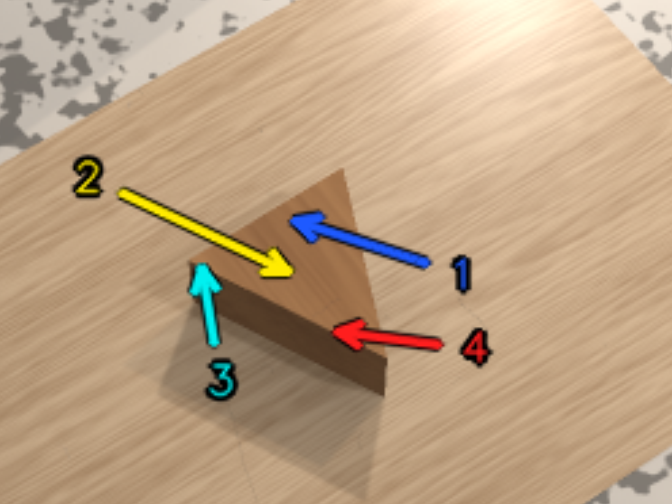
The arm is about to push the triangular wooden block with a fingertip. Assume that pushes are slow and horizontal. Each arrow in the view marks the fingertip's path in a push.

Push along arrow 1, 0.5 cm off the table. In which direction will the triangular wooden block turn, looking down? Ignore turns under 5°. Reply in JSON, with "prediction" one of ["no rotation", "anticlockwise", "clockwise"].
{"prediction": "anticlockwise"}
